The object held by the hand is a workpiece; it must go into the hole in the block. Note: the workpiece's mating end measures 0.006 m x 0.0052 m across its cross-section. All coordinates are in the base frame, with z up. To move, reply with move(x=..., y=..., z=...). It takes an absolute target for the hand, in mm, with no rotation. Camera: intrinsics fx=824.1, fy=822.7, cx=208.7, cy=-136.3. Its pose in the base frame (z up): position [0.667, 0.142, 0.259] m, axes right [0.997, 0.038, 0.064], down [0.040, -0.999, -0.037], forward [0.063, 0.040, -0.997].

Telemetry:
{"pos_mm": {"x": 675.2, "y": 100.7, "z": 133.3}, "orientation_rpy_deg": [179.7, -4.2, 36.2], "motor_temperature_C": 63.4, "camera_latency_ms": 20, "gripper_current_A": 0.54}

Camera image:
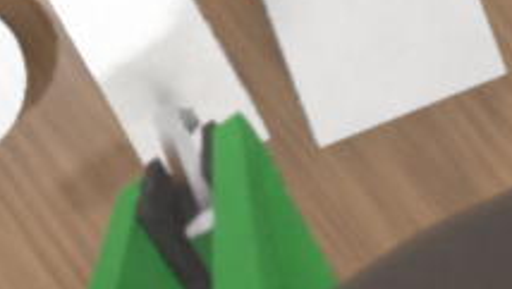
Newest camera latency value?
20 ms
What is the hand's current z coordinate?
133.3
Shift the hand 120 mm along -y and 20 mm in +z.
move(x=675.2, y=-19.3, z=153.3)
